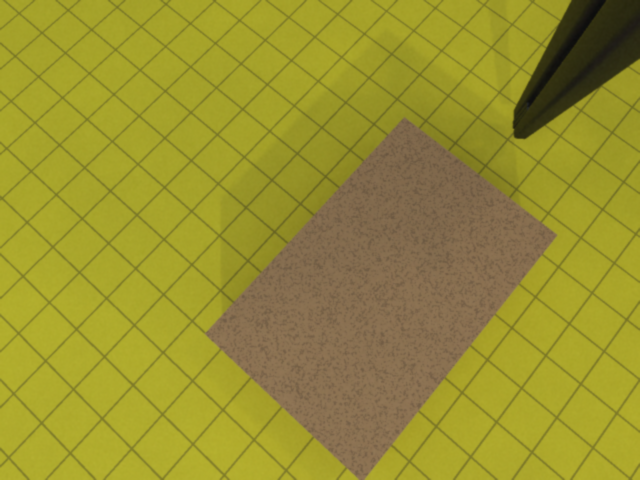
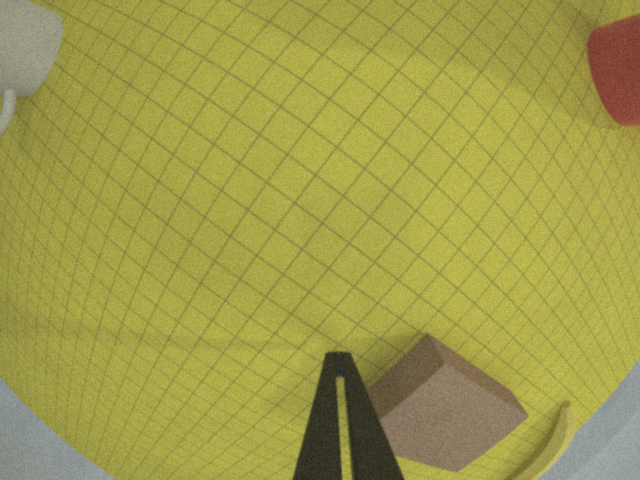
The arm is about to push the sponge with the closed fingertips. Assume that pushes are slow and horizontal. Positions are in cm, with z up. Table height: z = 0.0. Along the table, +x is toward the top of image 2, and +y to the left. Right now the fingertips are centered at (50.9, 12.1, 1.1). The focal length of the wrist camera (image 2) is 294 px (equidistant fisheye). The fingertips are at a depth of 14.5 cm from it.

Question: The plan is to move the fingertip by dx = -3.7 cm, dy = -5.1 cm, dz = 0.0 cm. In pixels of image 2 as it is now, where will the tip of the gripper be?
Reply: (418, 397)

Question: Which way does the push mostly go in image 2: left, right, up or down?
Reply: right

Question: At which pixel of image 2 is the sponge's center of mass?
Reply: (446, 415)

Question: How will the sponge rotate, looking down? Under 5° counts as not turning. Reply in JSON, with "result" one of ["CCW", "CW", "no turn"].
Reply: {"result": "no turn"}

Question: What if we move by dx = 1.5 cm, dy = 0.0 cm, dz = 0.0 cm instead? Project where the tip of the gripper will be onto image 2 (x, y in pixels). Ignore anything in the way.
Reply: (338, 331)
